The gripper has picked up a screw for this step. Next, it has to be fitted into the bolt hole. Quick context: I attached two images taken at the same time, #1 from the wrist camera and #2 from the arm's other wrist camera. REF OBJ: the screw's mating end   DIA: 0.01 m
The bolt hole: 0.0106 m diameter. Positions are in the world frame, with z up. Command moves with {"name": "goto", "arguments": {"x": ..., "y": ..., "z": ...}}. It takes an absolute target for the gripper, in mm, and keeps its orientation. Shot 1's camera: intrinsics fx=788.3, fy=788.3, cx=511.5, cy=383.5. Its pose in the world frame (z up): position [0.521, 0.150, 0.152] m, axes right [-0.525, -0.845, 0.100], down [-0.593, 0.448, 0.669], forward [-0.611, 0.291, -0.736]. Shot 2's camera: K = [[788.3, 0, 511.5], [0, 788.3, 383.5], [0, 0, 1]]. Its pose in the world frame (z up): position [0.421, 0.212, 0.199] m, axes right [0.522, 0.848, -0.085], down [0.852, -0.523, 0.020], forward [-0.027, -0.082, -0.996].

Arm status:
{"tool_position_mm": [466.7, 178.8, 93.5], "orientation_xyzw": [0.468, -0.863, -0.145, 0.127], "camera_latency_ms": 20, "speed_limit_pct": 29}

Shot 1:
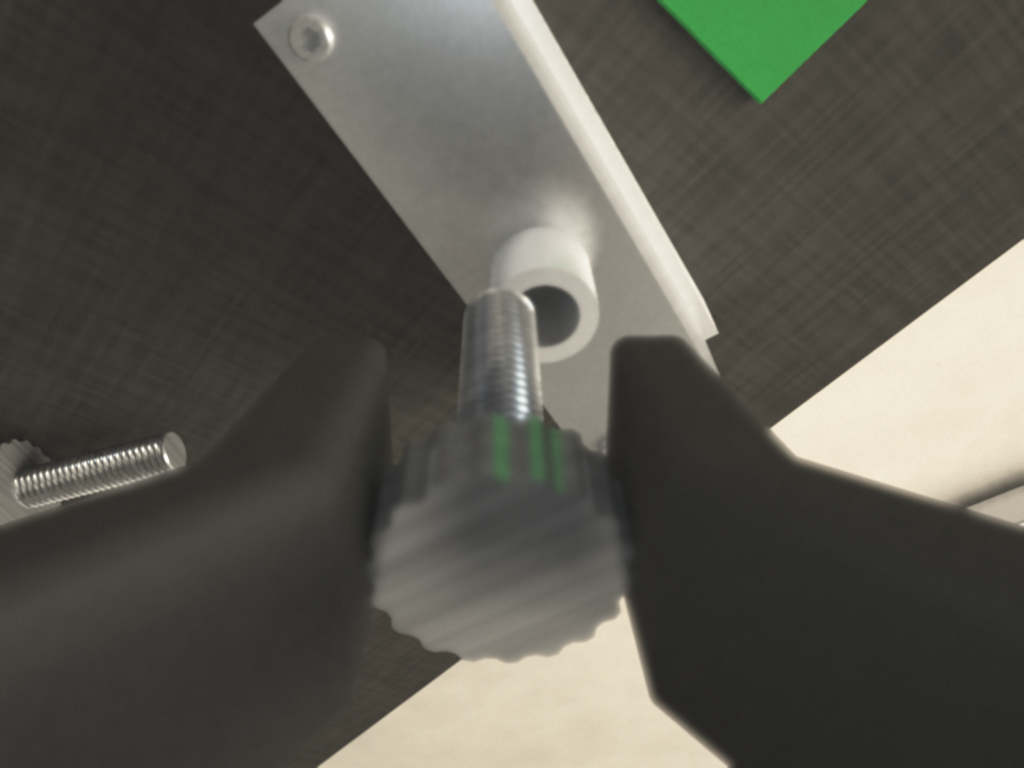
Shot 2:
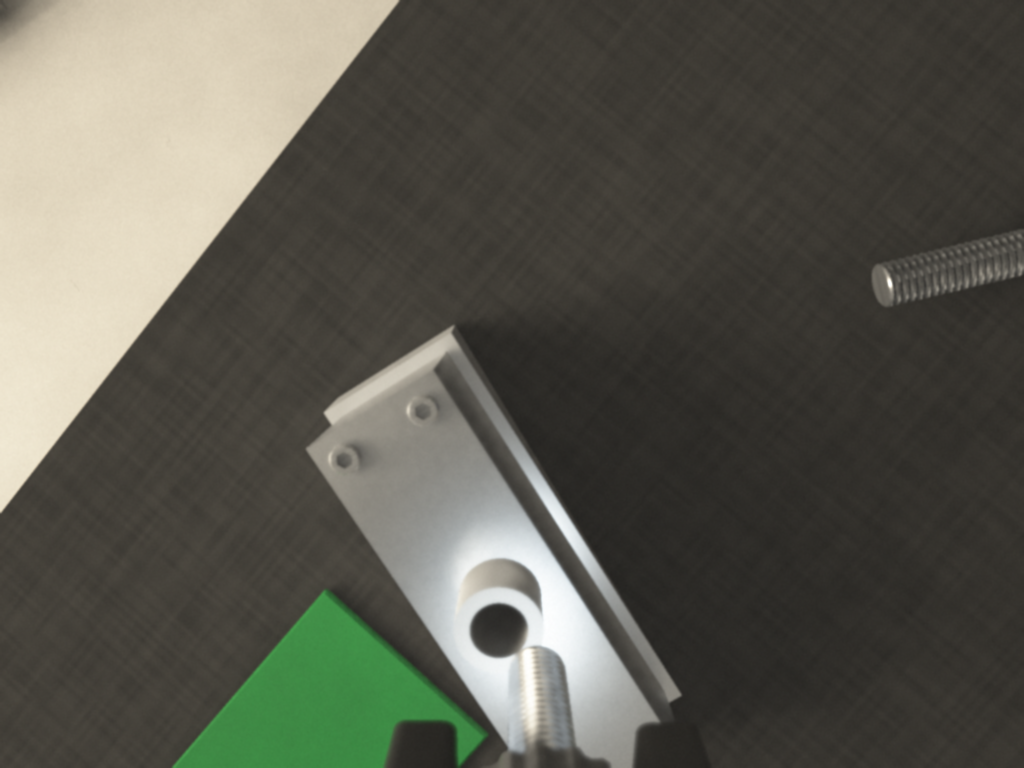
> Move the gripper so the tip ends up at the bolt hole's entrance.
{"name": "goto", "arguments": {"x": 458.9, "y": 175.3, "z": 87.8}}
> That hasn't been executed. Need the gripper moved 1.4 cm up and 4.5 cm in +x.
{"name": "goto", "arguments": {"x": 511.7, "y": 178.8, "z": 107.5}}
